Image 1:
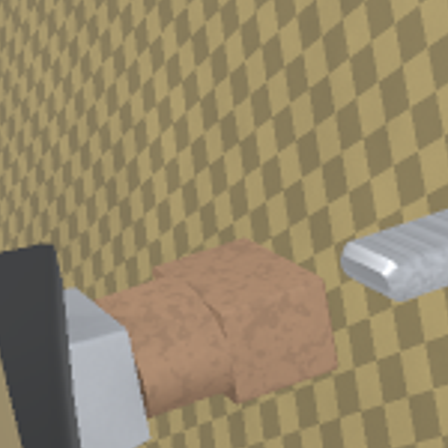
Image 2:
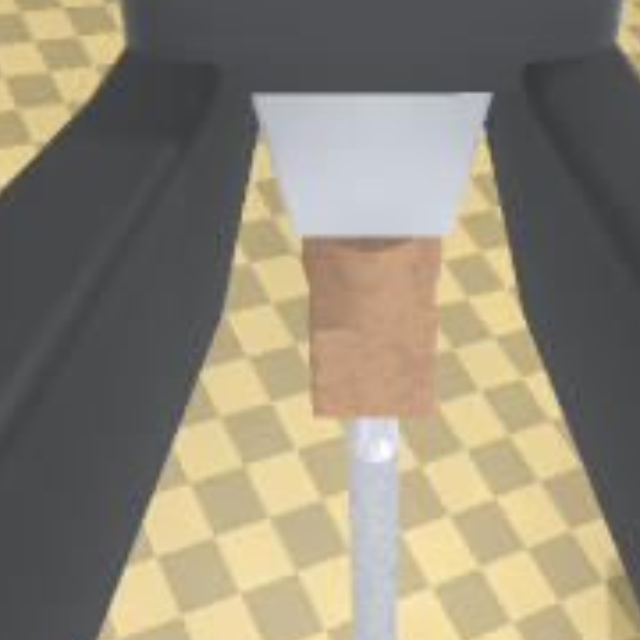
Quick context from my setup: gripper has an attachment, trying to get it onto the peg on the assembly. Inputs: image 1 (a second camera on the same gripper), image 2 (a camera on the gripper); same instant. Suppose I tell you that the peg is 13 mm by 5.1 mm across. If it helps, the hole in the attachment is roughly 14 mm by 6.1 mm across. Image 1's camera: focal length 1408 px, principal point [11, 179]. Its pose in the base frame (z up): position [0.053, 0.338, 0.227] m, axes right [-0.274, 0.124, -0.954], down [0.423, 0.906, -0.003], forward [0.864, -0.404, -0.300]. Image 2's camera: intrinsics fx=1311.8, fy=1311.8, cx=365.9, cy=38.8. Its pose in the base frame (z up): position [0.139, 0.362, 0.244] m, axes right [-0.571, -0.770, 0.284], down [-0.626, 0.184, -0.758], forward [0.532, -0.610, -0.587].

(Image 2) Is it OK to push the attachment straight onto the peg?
Yes. It's lined up and straight, so slide it straight on.
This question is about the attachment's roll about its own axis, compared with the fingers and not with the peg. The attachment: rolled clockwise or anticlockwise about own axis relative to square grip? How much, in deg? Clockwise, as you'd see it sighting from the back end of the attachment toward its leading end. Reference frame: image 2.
0°
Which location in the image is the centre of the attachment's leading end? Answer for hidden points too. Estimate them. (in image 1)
[290, 299]
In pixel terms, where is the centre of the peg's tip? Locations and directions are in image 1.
[364, 274]
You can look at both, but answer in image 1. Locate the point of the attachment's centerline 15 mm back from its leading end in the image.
[170, 340]
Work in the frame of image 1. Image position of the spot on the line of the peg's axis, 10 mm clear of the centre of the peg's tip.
[286, 301]
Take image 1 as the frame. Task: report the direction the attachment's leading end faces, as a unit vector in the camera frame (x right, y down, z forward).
[0.93, -0.28, 0.23]
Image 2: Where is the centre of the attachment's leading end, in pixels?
[372, 336]
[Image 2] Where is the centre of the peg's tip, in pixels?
[372, 398]
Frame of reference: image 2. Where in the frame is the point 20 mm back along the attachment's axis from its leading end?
[371, 183]
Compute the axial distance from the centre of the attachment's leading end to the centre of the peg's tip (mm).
9 mm
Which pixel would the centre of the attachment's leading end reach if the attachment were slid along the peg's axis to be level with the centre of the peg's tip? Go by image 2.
[372, 398]
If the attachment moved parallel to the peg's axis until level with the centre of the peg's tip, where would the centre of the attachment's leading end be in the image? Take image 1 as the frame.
[364, 274]
